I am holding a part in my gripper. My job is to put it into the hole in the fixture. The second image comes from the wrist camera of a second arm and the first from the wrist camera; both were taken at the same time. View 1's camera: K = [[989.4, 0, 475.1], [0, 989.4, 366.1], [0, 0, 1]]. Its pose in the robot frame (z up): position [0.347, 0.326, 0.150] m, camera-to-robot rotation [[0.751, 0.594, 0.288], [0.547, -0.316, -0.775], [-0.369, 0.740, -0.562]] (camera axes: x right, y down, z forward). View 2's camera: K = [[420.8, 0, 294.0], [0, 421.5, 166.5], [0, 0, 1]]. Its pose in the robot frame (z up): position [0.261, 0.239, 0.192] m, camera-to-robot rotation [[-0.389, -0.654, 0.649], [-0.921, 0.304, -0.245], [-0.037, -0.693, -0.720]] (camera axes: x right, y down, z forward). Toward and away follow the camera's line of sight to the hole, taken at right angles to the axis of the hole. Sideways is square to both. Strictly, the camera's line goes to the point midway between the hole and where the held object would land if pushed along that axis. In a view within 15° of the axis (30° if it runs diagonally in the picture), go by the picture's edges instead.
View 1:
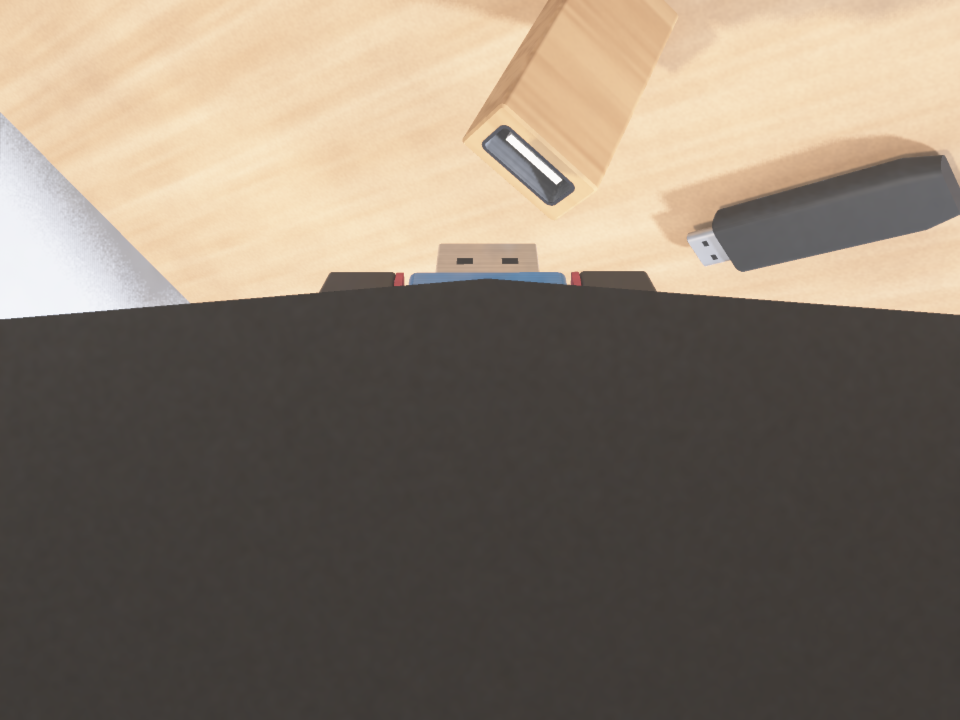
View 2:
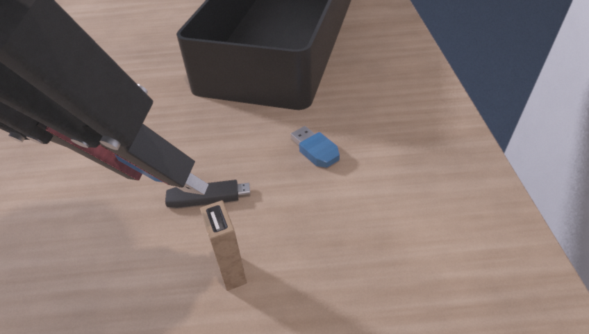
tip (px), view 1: [487, 259]
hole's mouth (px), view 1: [528, 166]
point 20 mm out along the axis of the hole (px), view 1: [475, 264]
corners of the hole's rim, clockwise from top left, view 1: [483, 145], [505, 126], [573, 187], [550, 204]
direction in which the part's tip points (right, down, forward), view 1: [0.01, -0.49, 0.87]
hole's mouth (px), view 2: [216, 218]
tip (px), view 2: [196, 188]
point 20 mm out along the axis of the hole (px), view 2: [207, 187]
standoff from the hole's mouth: 21.8 mm
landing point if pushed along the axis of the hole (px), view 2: [207, 222]
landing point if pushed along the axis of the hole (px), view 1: [545, 150]

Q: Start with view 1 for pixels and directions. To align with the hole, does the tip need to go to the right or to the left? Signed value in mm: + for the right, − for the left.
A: -1.1

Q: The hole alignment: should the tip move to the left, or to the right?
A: left

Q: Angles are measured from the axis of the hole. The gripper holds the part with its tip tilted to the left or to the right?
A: The tip is tilted to the left.

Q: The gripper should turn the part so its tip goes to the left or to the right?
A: So the tip goes to the right.

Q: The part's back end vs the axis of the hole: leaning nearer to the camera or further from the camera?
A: nearer

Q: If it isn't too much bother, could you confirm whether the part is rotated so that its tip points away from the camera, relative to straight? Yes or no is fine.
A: Yes

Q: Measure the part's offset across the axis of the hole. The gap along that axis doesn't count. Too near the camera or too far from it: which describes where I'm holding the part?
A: Too near the camera.

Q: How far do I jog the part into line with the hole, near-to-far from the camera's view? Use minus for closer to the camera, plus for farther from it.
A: +4.1 mm

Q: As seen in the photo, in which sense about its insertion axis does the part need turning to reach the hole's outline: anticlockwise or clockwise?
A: clockwise

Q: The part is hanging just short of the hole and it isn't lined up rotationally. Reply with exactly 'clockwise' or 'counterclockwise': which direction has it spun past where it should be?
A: counterclockwise

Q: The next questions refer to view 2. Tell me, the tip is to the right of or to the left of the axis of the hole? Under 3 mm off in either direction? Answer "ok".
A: left

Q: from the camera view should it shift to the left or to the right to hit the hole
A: to the right
